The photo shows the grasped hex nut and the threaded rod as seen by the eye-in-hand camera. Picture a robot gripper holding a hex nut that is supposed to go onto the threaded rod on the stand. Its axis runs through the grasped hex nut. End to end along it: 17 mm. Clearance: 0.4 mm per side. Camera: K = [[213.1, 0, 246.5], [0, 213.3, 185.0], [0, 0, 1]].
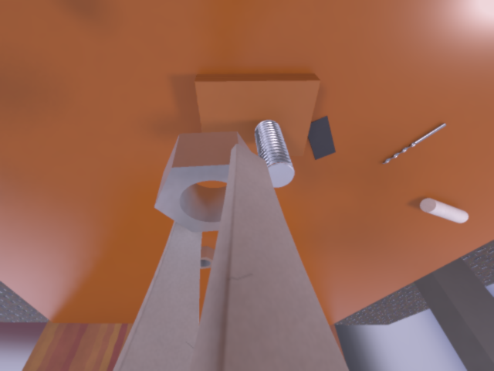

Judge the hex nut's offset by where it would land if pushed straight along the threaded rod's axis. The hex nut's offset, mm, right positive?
-29.2 mm
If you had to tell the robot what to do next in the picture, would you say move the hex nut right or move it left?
I'd say move it right.
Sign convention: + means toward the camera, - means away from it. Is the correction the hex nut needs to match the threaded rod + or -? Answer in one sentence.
The correction is -.
